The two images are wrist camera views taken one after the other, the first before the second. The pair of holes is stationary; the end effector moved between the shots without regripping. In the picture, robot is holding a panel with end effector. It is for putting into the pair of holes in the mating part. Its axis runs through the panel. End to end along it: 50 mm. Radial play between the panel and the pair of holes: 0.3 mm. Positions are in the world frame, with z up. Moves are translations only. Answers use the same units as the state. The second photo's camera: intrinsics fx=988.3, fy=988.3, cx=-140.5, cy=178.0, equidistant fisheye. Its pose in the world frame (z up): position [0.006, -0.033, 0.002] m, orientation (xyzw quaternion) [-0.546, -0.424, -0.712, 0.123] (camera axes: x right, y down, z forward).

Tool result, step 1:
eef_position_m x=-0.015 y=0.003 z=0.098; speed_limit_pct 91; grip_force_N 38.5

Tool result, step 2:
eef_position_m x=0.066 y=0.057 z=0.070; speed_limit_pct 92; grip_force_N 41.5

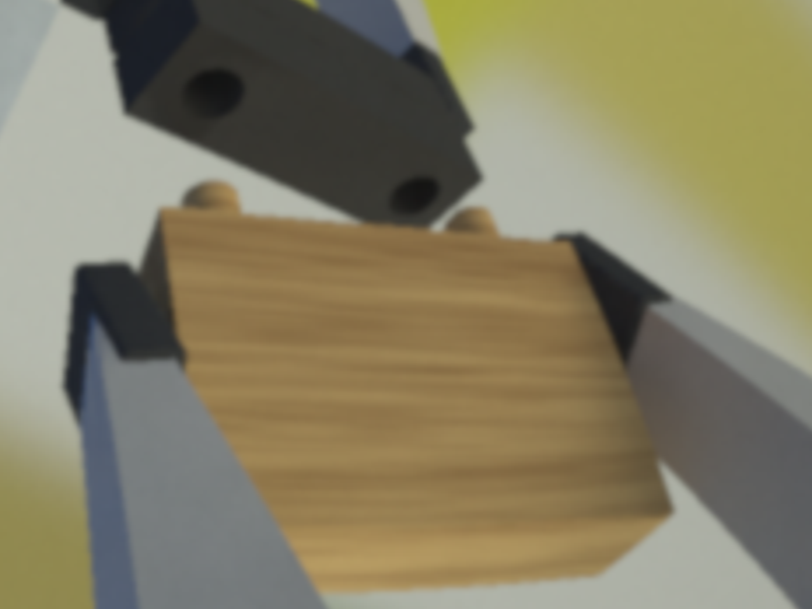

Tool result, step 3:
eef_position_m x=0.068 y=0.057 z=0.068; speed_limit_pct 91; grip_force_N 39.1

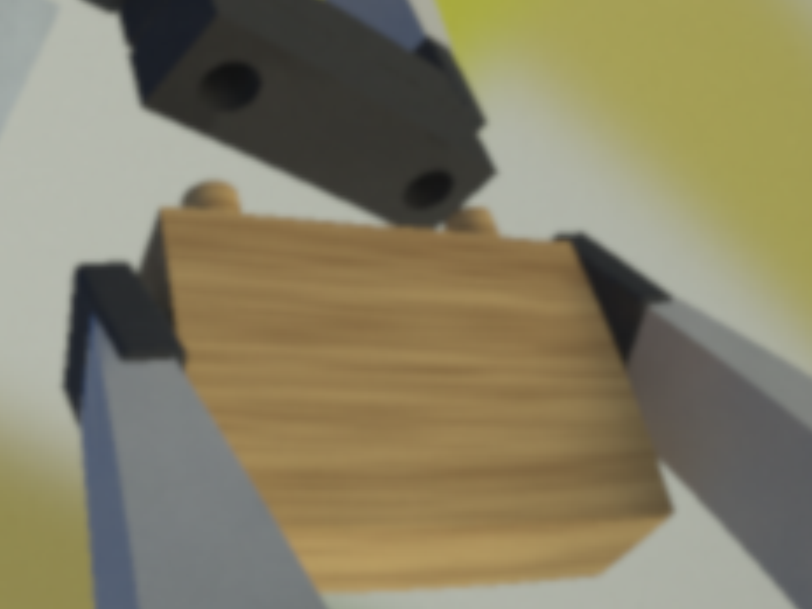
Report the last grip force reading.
39.1 N
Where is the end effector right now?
x=0.068 y=0.057 z=0.068
